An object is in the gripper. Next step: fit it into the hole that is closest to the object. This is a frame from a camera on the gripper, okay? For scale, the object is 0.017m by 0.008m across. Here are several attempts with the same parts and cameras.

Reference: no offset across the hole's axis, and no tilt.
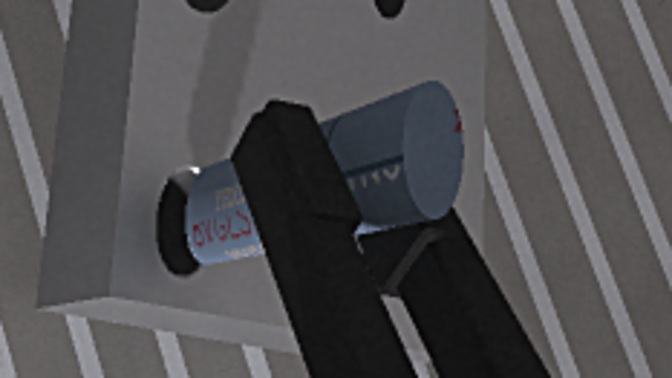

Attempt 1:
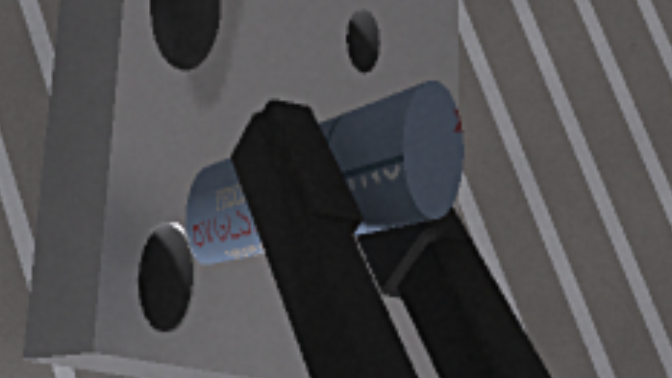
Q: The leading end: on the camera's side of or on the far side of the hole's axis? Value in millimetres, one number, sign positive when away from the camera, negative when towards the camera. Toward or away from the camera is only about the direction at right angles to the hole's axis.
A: +3

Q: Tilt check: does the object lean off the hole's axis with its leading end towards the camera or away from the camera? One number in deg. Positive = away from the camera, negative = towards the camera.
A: +1

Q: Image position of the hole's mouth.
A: (167, 276)

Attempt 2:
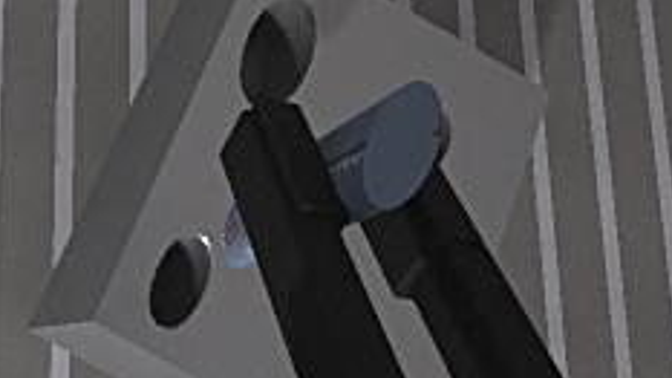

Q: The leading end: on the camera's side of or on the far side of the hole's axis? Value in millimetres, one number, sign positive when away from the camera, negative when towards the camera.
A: +2

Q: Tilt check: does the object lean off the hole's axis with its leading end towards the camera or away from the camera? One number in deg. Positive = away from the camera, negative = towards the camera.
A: +10

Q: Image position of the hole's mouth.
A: (181, 280)
